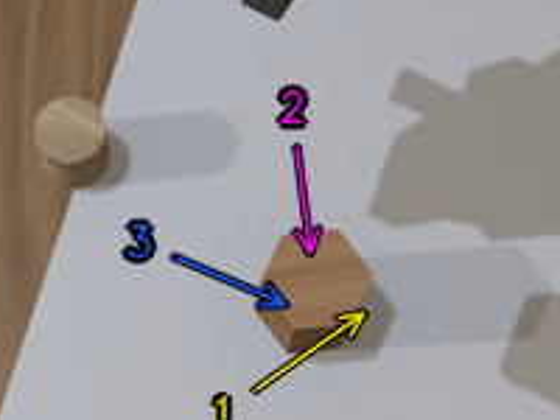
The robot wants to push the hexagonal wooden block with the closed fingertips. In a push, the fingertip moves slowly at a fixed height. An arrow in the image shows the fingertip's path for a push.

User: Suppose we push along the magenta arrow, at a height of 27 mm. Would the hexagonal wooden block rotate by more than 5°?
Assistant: No.
